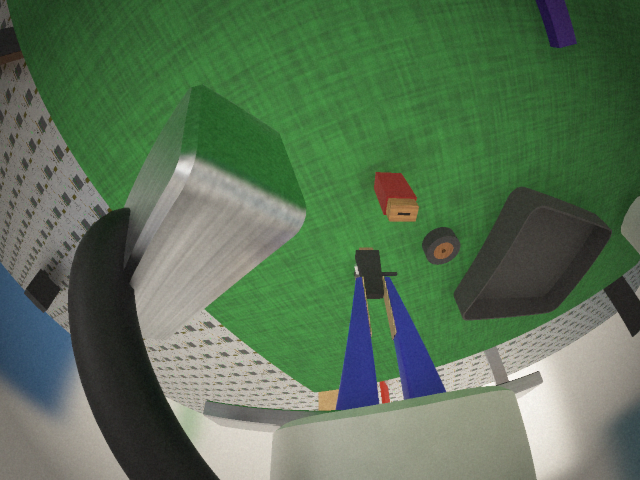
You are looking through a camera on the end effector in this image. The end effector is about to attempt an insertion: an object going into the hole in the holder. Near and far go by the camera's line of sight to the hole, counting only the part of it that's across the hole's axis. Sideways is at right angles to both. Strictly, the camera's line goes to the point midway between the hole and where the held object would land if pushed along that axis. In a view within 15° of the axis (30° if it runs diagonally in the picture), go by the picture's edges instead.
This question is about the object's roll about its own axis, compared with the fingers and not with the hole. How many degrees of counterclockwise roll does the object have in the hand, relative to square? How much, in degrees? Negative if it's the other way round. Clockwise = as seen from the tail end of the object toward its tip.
0.0
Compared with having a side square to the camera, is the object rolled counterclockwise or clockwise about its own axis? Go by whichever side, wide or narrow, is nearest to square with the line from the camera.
Clockwise
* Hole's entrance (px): (404, 214)
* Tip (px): (365, 248)
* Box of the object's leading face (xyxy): [359, 247, 371, 248]
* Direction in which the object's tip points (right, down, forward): [0.00, -0.62, 0.78]
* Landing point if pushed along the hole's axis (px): (359, 220)
